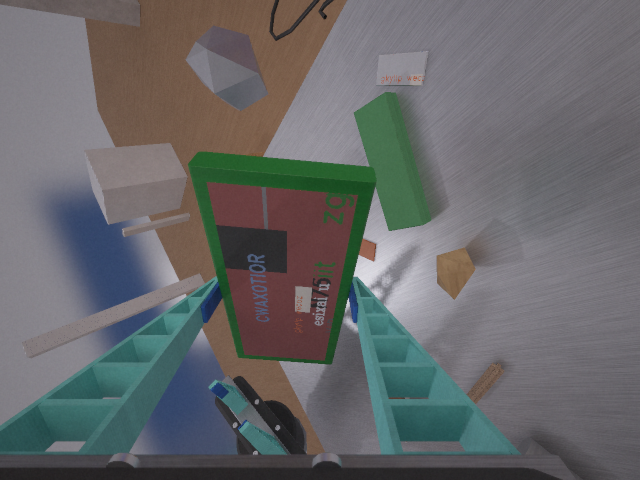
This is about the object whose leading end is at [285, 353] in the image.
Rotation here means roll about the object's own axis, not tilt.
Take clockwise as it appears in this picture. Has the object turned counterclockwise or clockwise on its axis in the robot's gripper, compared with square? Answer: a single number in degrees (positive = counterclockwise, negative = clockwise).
-2.2
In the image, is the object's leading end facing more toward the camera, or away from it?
Away
